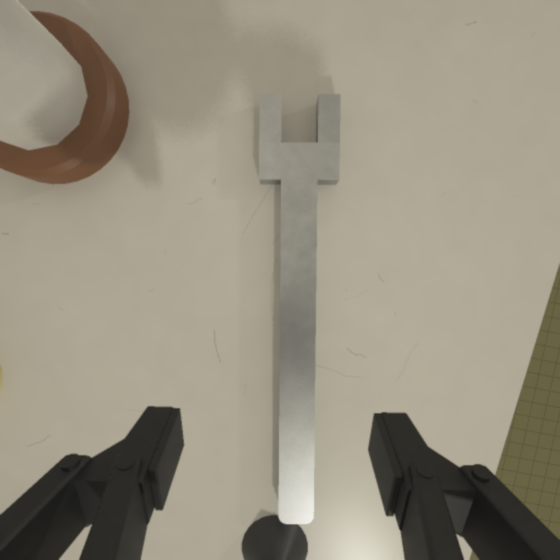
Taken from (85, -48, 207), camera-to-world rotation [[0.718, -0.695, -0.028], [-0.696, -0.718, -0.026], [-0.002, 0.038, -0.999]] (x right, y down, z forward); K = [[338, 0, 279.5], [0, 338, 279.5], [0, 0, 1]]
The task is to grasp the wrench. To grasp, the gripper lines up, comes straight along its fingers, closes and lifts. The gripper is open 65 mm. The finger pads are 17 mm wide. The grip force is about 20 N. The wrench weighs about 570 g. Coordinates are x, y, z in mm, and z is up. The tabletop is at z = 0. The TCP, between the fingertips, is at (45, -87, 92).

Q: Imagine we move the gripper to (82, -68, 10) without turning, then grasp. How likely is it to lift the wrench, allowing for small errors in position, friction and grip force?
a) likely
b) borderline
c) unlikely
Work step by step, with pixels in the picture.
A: Open fingertips: (244, 294) and (355, 297)
Their height above the table: 10 mm
Way in: clear.
The fingers overlap it by 6 mm from their tips.
Width at the pads: 20 mm
Once gripped, the pads press on it head-on.
Weight: about 570 g
Center of mass: (297, 293)
The pads can hold that.
Answer: a
